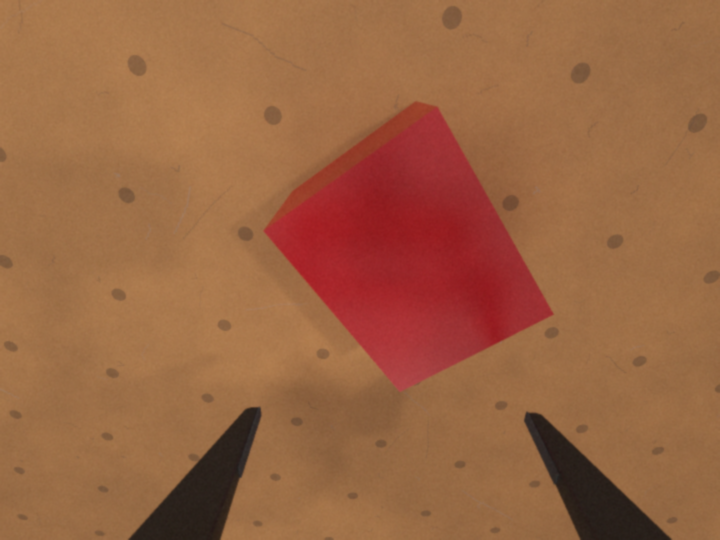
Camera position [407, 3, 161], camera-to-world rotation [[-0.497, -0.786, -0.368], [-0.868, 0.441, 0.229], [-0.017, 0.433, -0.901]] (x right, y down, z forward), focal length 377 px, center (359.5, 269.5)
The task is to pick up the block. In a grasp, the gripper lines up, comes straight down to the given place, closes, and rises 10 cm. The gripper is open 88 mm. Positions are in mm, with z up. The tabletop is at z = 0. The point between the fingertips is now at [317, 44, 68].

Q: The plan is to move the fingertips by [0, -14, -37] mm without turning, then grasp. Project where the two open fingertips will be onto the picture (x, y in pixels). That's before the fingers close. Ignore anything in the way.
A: [310, 331] and [523, 334]

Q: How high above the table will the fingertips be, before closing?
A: 32 mm

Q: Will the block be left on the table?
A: Yes.

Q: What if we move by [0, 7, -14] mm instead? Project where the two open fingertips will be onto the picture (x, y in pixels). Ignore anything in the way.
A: [254, 389] and [491, 394]

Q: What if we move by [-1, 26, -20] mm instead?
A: [223, 396] and [443, 401]

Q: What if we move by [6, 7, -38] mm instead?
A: [263, 339] and [471, 342]

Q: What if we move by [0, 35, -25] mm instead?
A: [209, 393] and [421, 397]
